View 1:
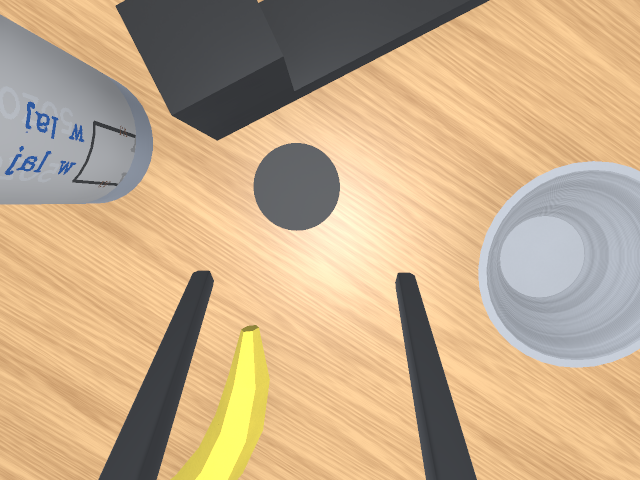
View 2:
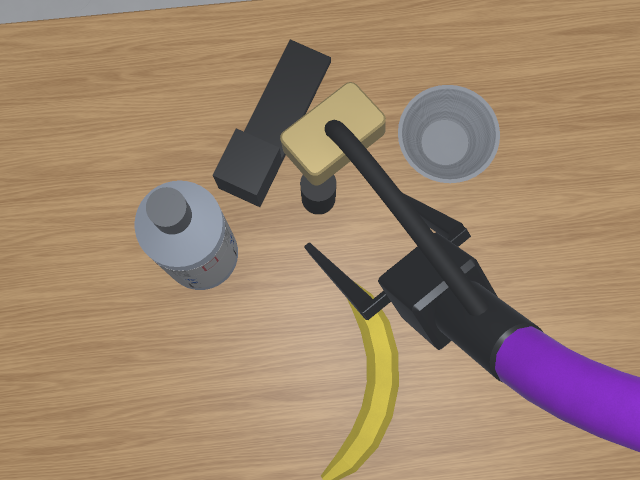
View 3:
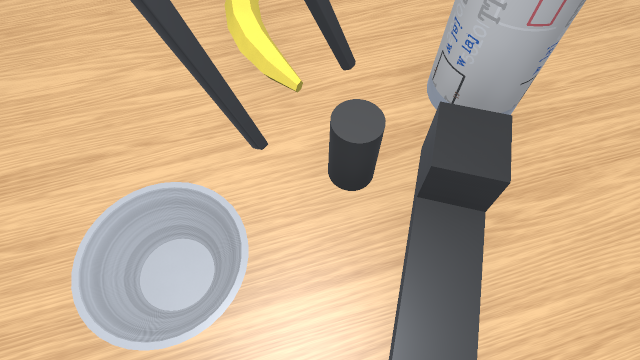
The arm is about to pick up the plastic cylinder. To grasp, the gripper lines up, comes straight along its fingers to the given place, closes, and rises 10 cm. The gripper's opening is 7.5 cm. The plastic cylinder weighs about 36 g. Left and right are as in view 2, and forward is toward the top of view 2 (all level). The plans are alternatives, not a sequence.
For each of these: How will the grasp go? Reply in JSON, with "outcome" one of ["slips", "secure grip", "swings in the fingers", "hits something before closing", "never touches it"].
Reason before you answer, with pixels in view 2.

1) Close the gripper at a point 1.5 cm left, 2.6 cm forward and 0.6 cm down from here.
Open fingertips: (294, 216) and (362, 163)
Their height above the table: 3.5 cm
Way in: clear.
The fingers overlap it by 2.0 cm from their tips.
Width at the pads: 2.9 cm
Once gripped, the pads press on it about 15° from head-on.
Weight: about 36 g
Center of mass: (318, 191)
The pads can hold that.
Answer: {"outcome": "secure grip"}

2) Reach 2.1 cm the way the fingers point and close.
Open fingertips: (301, 236) and (368, 183)
Their height above the table: 2.6 cm
Way in: clear.
Between the pads: nothing. They close 0.4 cm to the side of it.
Answer: {"outcome": "never touches it"}

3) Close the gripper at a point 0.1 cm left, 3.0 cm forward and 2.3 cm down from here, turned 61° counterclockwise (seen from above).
Open fingertips: (336, 148) and (351, 230)
Their height above the table: 1.8 cm
Way in: clear.
Between the pads: nothing. They close 0.5 cm to the side of it.
Answer: {"outcome": "never touches it"}

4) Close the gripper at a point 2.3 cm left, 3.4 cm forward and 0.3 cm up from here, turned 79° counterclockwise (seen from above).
Open fingertips: (298, 140) and (339, 215)
Their height above the table: 4.5 cm
Way in: clear.
The fingers overlap it by 1.5 cm from their tips.
Width at the pads: 2.9 cm
Once gripped, the pads press on it about 10° from head-on.
Weight: about 36 g
Center of mass: (318, 191)
The pads can hold that.
Answer: {"outcome": "secure grip"}

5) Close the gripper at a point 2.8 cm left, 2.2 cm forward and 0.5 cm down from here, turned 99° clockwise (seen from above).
Open fingertips: (290, 156) and (334, 230)
Their height above the table: 3.6 cm
Way in: the body of the gripper hits the bottle at (148, 216).
Answer: {"outcome": "hits something before closing"}
